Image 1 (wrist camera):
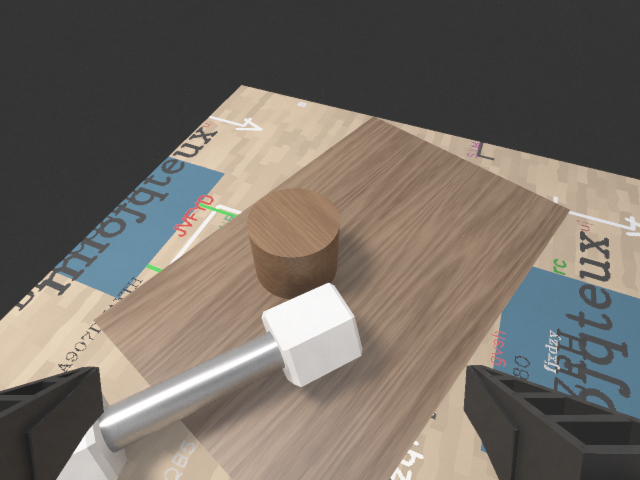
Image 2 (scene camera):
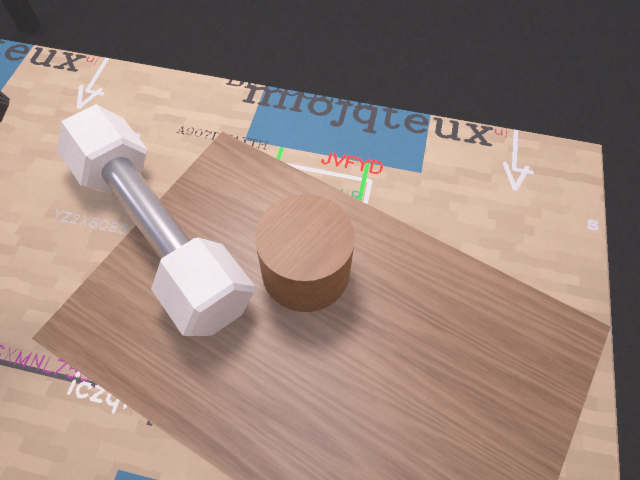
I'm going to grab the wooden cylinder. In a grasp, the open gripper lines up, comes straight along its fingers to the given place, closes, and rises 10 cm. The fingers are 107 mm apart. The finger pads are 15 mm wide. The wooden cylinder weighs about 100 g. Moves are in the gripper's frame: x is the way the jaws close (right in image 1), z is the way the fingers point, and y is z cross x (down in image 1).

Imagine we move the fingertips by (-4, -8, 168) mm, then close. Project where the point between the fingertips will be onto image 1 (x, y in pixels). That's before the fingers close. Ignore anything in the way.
(296, 248)

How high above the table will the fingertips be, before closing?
38 mm

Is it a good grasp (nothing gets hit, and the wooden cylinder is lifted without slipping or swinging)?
Yes.

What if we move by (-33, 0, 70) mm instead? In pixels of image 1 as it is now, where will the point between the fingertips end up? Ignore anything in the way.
(225, 307)

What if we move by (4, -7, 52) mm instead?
(303, 305)

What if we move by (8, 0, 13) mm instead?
(310, 366)

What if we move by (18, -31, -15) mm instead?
(351, 305)

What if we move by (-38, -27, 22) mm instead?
(173, 280)

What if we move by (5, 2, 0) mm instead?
(300, 395)

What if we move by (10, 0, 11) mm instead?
(318, 370)

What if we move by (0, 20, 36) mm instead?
(292, 386)
